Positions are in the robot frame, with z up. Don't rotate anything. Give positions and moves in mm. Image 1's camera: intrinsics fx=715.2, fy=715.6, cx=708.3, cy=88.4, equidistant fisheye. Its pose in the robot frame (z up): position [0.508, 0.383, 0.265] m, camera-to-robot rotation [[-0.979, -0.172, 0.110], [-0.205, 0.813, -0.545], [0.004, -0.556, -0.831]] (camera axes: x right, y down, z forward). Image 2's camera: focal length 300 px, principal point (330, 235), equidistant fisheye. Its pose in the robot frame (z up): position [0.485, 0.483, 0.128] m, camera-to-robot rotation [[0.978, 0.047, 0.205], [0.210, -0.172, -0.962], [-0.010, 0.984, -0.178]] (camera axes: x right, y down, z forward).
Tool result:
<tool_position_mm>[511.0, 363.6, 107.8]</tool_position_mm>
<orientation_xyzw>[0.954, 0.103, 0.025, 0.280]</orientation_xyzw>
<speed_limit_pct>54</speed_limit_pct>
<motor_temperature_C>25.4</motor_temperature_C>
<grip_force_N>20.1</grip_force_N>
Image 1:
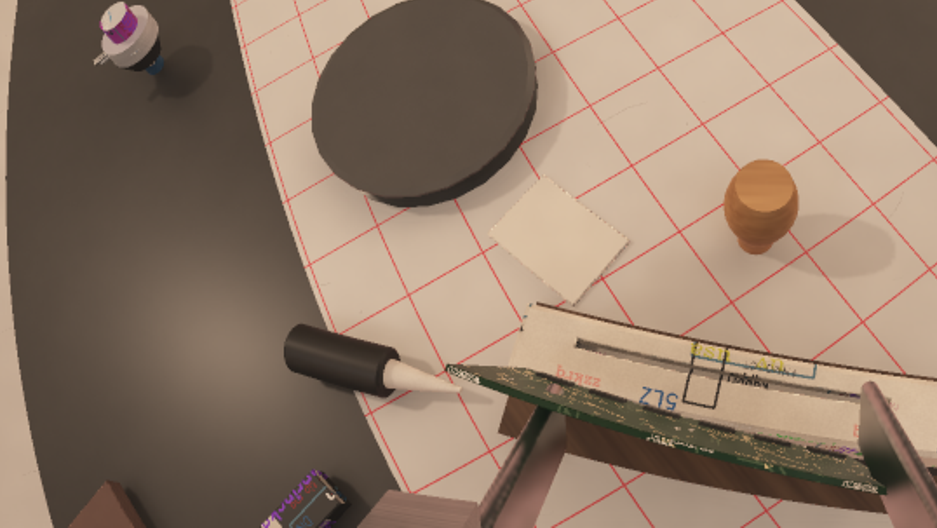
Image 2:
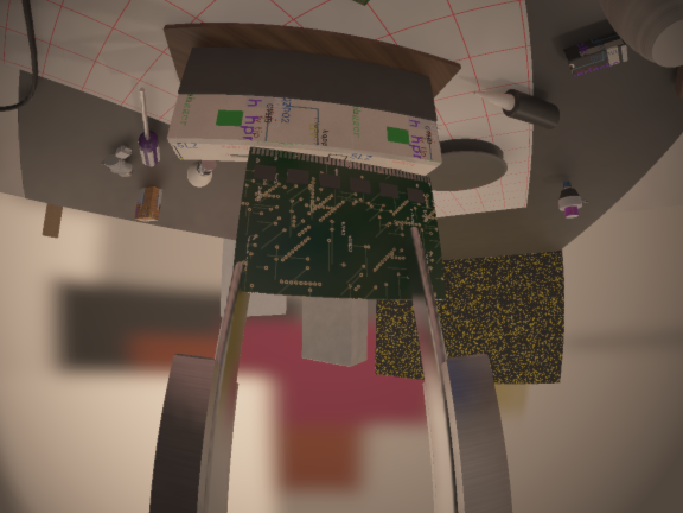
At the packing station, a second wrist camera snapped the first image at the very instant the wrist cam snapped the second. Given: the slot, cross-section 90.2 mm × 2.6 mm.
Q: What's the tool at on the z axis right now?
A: 107.8 mm

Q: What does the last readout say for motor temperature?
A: 25.4 C

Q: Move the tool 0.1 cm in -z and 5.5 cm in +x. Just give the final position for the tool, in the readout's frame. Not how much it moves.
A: [566.0, 363.6, 106.8]
